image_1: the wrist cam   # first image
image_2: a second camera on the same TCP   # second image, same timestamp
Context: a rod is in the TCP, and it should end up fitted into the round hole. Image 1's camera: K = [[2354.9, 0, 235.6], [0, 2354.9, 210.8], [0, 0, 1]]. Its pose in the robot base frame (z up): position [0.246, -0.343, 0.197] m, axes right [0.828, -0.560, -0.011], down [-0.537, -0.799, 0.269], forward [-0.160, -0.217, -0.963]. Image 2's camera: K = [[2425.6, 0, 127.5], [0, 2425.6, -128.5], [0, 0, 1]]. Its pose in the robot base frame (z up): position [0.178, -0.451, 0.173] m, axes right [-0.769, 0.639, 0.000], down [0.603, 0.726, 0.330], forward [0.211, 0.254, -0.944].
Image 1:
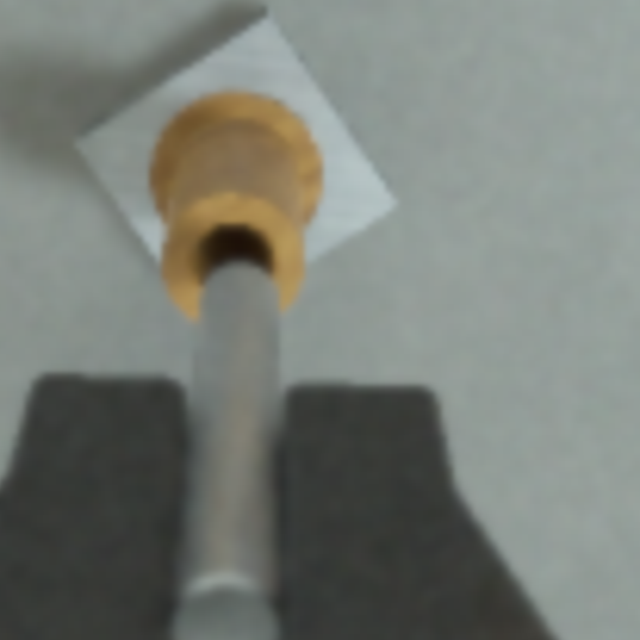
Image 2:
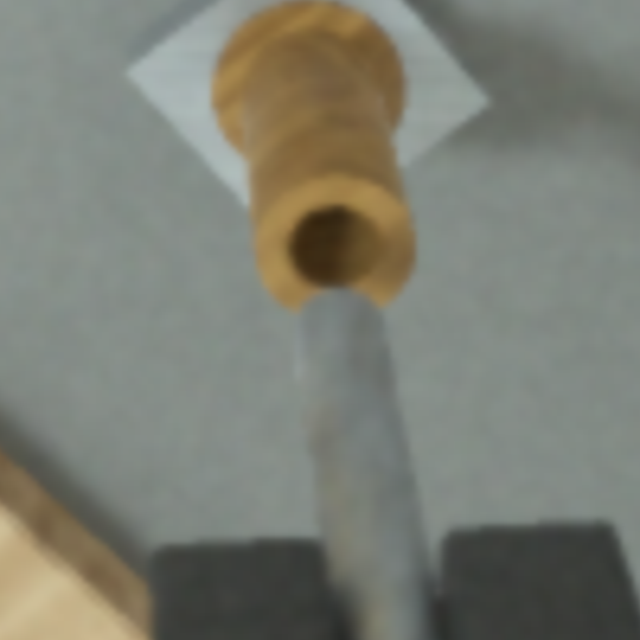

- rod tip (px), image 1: x=240, y=301
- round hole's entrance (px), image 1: x=232, y=263
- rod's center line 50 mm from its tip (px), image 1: x=226, y=600
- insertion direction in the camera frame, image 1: [0.01, -0.27, 0.96]
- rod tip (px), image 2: x=338, y=326
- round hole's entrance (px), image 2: x=335, y=250
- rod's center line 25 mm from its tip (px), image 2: x=379, y=573
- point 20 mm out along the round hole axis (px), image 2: x=363, y=415
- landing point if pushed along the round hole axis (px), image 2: x=326, y=252
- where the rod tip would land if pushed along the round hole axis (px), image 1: x=241, y=261
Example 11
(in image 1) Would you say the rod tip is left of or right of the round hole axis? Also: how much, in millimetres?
right, 0.6 mm
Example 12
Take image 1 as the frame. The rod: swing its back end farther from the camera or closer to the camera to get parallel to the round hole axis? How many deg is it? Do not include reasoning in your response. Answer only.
farther, 1 degree
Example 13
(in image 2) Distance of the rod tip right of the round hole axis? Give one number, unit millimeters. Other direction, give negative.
-0.6
